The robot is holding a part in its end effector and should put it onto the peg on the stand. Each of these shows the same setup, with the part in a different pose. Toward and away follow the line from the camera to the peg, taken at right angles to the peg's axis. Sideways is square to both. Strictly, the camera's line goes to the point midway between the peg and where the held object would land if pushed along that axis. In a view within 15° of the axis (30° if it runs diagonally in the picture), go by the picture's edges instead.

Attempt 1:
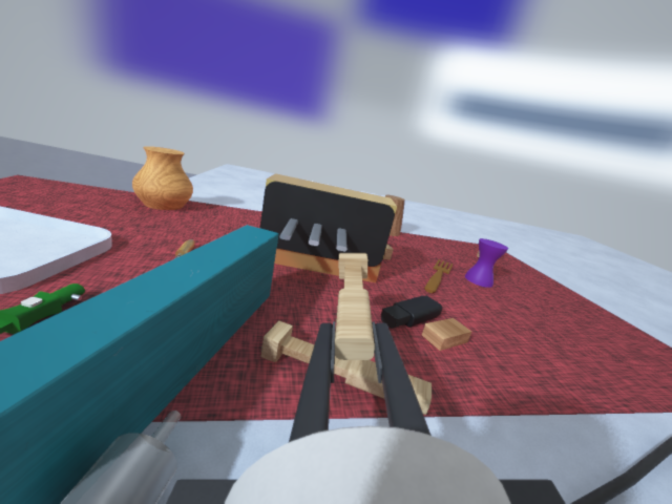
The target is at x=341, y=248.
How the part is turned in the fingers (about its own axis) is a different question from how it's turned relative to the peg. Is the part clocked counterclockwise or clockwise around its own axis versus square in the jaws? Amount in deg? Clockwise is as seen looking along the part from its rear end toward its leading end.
0 degrees
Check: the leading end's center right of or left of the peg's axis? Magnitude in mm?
Right, 7.8 mm
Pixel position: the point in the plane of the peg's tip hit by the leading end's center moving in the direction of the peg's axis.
x=351, y=249
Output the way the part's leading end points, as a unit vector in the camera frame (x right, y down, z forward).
[0.03, -0.33, 0.94]
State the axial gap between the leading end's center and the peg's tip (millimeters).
27.5 mm

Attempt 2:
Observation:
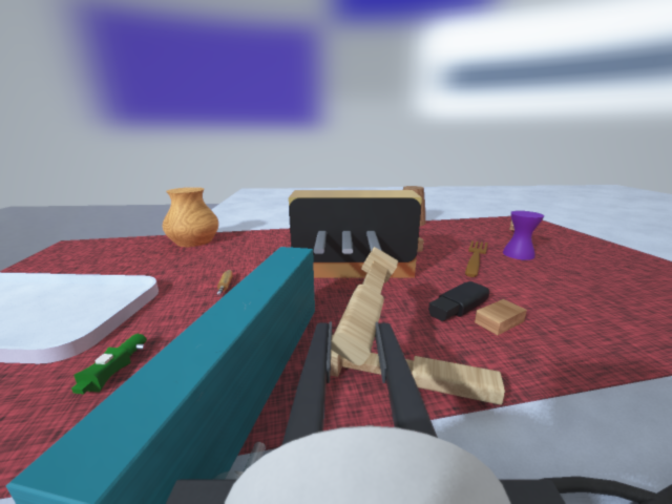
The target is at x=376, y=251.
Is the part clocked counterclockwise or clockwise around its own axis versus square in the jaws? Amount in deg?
Clockwise, 28 degrees
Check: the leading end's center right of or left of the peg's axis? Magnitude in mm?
Right, 0.8 mm
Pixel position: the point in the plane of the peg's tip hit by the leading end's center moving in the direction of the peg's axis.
x=376, y=248
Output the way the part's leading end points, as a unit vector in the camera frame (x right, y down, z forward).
[0.25, -0.34, 0.91]
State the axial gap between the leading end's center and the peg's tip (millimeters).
28.0 mm

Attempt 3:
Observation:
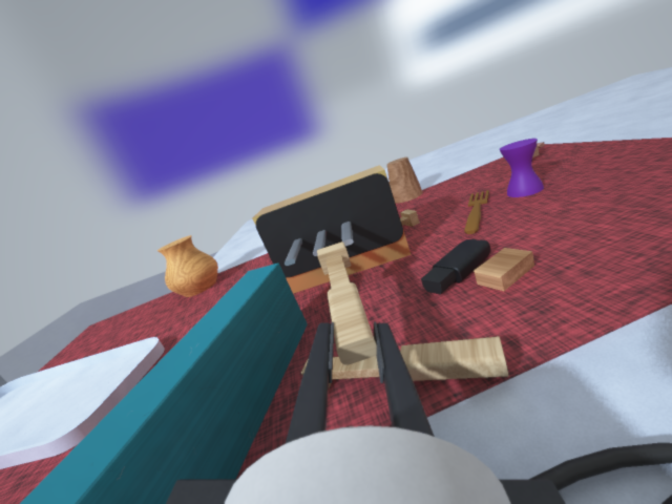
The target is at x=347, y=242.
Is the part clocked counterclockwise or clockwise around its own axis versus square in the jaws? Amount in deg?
Counterclockwise, 17 degrees
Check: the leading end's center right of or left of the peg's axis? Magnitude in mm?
Left, 9.8 mm
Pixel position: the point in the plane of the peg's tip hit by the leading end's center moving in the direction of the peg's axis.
x=333, y=250
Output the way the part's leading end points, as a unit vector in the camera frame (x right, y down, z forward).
[-0.13, -0.40, 0.91]
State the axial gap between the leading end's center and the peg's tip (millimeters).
9.4 mm

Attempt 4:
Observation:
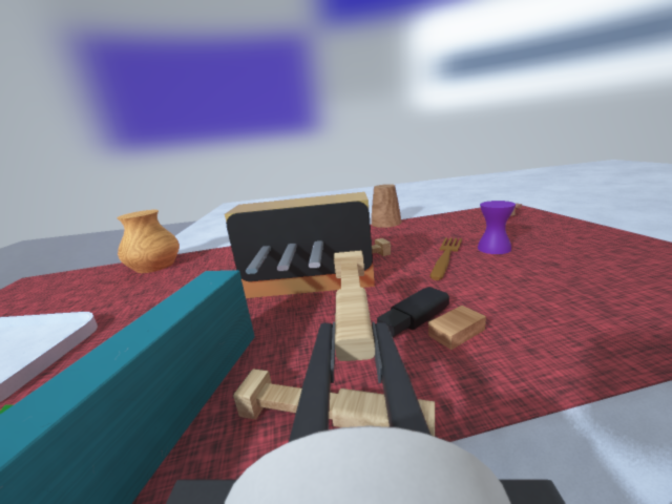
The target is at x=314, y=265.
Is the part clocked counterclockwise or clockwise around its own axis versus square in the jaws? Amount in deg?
Counterclockwise, 6 degrees
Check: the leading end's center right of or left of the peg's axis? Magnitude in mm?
Right, 23.8 mm
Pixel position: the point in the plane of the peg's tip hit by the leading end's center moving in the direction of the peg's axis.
x=349, y=261
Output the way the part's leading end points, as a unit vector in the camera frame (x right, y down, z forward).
[0.00, -0.35, 0.94]
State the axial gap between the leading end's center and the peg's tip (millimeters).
0.1 mm

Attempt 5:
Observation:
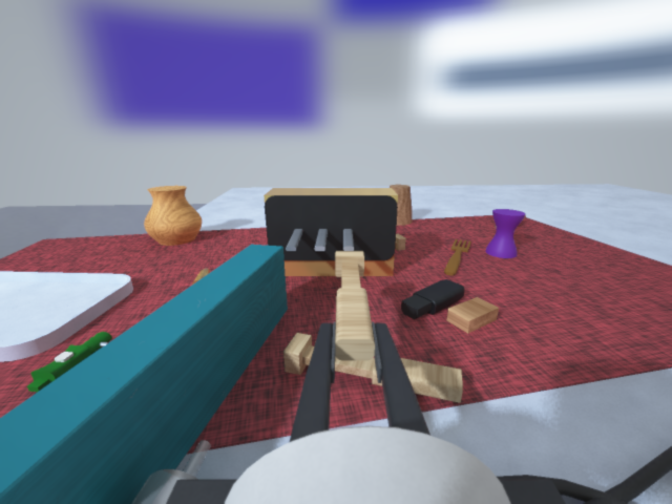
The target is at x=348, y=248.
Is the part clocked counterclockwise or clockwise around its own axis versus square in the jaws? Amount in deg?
0 degrees
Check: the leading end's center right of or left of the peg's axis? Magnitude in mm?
0.0 mm
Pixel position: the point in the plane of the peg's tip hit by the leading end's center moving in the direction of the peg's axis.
x=348, y=248
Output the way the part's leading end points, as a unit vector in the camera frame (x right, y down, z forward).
[0.00, -0.35, 0.94]
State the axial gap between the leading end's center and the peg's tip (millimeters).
24.5 mm

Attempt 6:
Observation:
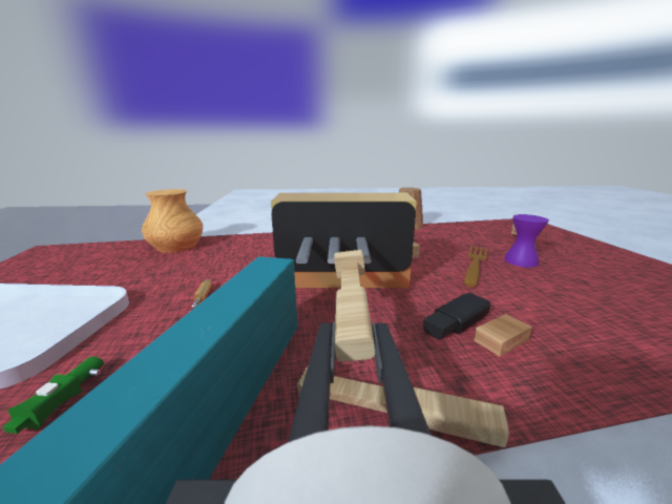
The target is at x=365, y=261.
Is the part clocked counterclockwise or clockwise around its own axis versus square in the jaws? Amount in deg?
Counterclockwise, 8 degrees
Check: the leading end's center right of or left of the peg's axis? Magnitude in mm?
Left, 10.7 mm
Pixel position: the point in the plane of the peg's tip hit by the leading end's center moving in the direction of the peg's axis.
x=349, y=260
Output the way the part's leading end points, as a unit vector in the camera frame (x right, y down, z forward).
[0.00, -0.35, 0.94]
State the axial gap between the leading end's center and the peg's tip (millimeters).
1.4 mm

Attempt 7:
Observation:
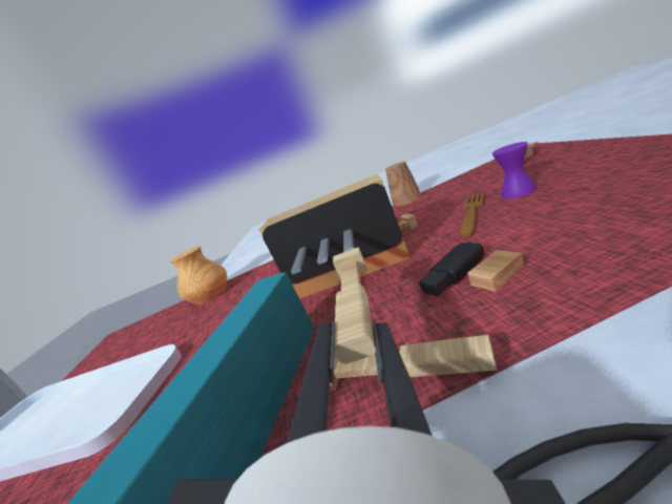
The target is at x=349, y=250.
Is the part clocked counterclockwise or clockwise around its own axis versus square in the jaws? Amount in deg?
Counterclockwise, 22 degrees
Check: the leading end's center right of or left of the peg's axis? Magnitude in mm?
0.0 mm
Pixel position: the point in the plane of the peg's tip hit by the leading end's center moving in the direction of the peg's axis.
x=349, y=250
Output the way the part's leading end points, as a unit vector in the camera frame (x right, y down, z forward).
[0.00, -0.35, 0.94]
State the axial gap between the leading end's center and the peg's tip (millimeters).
21.1 mm

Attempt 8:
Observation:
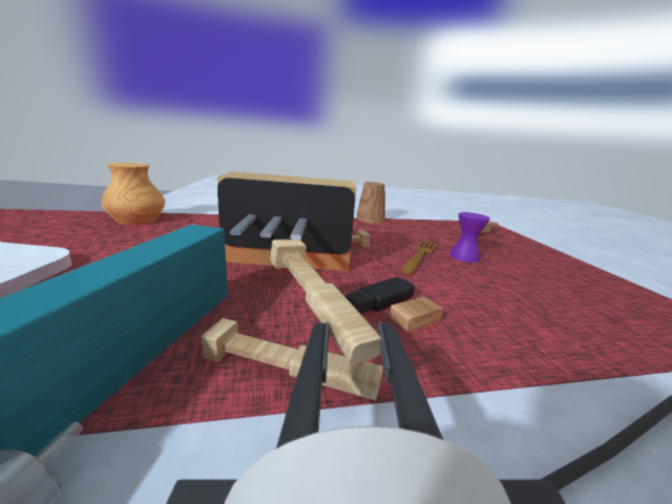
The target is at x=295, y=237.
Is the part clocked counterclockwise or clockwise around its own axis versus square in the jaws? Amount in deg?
Clockwise, 13 degrees
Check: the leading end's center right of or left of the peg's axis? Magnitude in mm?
Left, 2.6 mm
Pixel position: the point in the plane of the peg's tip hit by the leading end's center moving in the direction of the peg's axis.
x=292, y=235
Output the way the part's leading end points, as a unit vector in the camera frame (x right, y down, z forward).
[-0.49, -0.45, 0.75]
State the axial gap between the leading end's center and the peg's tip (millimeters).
30.8 mm
